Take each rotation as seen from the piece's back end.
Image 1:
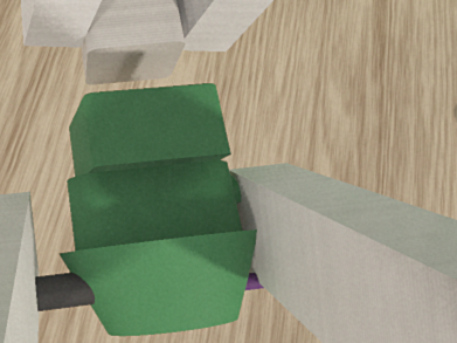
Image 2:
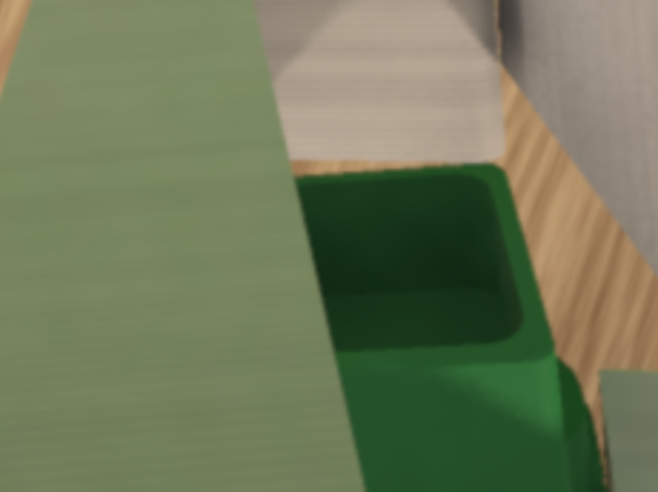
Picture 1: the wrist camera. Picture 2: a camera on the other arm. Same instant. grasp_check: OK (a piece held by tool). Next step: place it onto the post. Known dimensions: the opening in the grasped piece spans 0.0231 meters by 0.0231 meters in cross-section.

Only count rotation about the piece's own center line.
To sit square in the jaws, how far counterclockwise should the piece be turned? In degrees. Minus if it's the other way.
7
